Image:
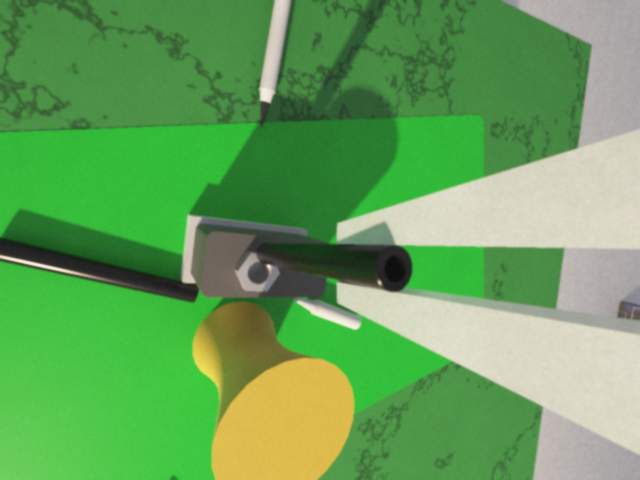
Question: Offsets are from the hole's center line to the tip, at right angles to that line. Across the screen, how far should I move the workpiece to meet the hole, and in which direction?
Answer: 4.0 mm to the left

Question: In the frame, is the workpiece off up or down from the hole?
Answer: up

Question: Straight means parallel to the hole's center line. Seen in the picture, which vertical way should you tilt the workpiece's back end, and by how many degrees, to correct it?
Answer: Down, 8°
